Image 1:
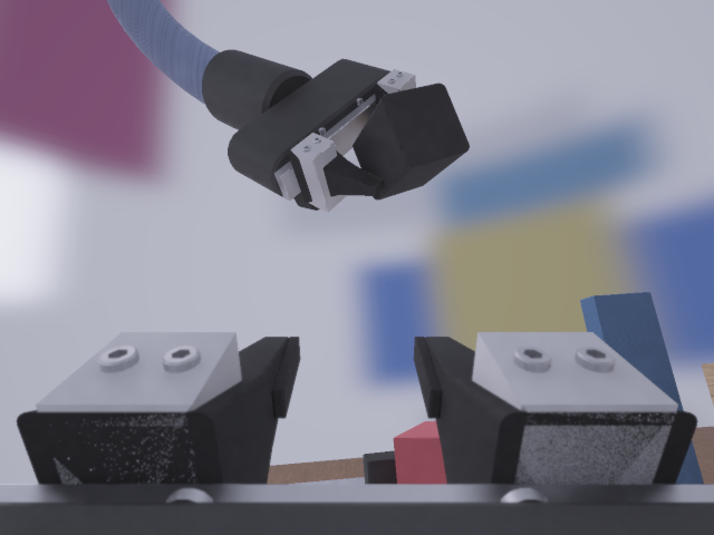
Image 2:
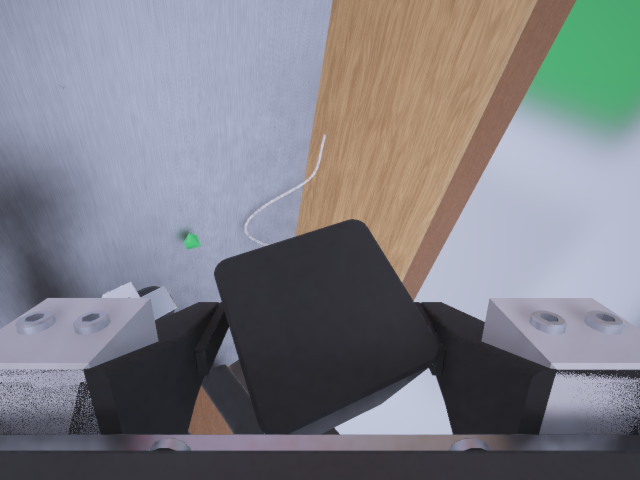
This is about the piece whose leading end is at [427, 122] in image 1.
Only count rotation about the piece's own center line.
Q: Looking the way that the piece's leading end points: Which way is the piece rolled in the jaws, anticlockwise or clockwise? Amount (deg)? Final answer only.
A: Anticlockwise, 24°
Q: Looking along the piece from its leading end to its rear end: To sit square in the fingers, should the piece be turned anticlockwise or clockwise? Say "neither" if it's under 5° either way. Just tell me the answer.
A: Anticlockwise
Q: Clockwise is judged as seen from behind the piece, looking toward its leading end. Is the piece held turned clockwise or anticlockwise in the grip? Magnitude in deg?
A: Anticlockwise, 24°
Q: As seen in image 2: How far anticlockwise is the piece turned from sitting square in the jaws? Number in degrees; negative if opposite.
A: 24
